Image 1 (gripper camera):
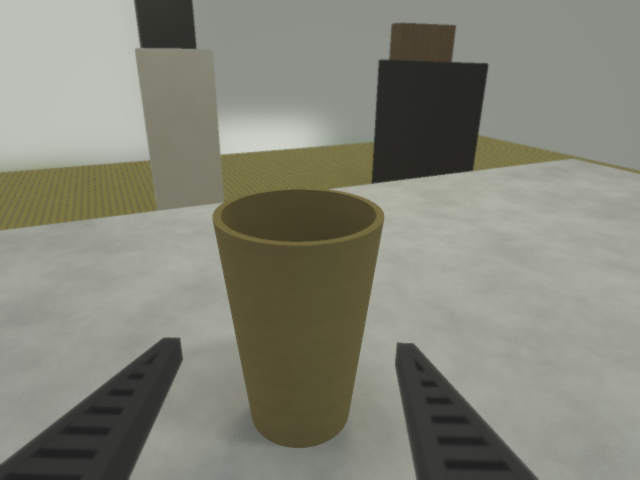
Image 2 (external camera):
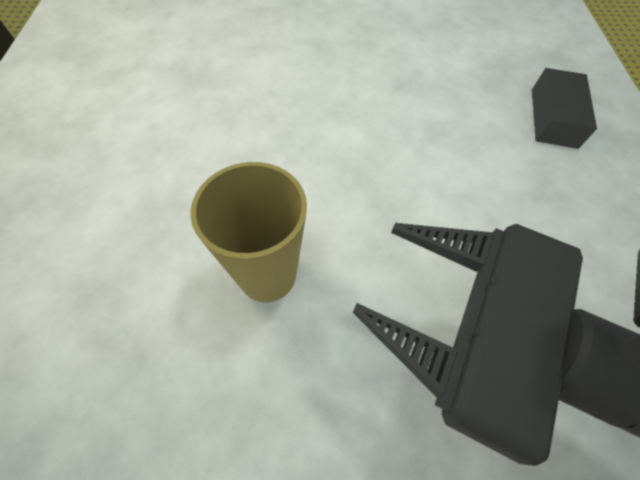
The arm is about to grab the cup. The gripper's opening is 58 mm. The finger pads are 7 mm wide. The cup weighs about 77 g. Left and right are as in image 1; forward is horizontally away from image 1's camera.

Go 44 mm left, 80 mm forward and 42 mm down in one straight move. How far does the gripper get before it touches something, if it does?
About 71 mm
